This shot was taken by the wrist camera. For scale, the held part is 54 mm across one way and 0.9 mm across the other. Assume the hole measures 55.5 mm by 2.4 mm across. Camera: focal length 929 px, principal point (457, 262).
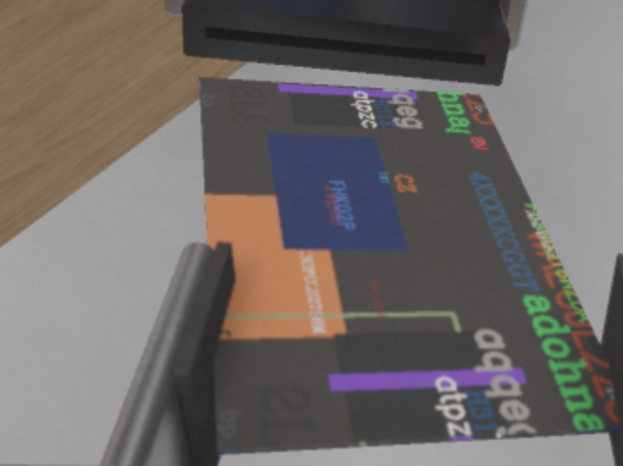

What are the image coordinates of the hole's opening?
(348, 46)
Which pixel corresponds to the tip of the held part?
(345, 87)
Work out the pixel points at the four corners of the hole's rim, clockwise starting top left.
(205, 26), (486, 55), (484, 65), (205, 37)
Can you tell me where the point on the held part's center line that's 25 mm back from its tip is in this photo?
(366, 161)
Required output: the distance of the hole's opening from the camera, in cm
19.1 cm
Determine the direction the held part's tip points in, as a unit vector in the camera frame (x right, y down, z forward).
[-0.23, -0.64, 0.73]
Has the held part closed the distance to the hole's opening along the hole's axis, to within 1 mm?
no
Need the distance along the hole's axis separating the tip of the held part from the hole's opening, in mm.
11.9 mm
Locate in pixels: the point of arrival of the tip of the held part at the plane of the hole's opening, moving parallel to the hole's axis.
(346, 57)
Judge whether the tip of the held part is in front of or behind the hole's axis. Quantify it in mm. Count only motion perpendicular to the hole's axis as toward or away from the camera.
behind, 2.5 mm
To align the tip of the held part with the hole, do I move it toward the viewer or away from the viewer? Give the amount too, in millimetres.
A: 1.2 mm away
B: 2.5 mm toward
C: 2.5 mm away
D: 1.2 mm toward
B
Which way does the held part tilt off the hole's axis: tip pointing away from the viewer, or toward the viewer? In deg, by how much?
toward, 0.4°
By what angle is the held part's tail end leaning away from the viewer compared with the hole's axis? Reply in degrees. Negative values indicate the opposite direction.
0.4
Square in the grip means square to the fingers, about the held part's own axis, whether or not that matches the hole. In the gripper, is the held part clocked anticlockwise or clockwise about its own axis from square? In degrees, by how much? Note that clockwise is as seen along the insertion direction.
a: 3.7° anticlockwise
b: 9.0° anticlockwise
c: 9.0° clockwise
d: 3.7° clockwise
c
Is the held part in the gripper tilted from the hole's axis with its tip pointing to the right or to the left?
left
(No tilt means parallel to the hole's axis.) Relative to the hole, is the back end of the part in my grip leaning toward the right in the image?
Yes
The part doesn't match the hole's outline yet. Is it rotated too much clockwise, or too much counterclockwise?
It's rotated too much clockwise.
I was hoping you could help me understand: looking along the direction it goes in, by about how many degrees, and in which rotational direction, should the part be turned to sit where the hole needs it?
2.8° counterclockwise
